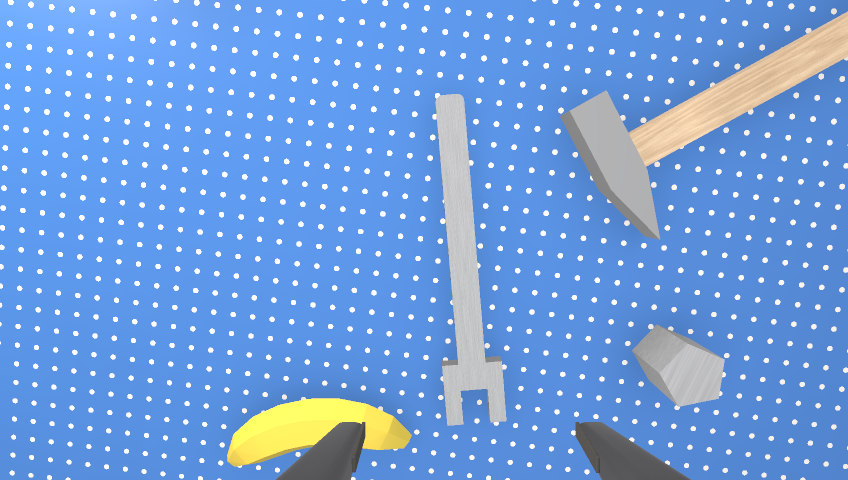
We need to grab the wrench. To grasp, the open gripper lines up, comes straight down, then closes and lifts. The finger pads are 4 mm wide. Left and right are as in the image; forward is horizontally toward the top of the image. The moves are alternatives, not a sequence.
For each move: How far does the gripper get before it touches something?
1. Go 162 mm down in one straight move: All the way
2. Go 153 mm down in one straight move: All the way
